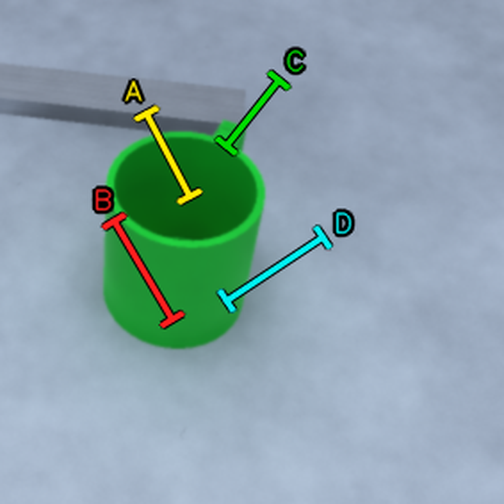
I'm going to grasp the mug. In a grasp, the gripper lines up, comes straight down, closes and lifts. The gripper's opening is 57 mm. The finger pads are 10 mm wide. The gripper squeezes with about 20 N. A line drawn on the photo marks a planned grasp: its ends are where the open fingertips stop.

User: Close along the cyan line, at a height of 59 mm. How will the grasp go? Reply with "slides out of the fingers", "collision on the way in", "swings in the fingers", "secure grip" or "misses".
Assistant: misses
